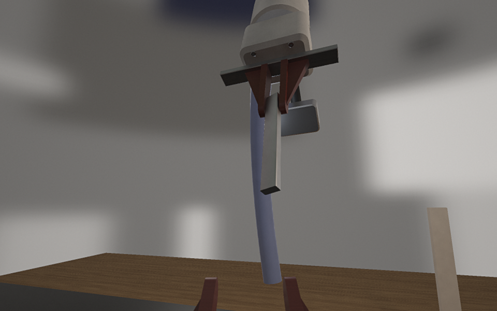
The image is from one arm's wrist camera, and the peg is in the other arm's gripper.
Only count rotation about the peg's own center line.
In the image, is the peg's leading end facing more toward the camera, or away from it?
Toward
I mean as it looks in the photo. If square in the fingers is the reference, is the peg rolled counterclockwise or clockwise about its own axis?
Counterclockwise
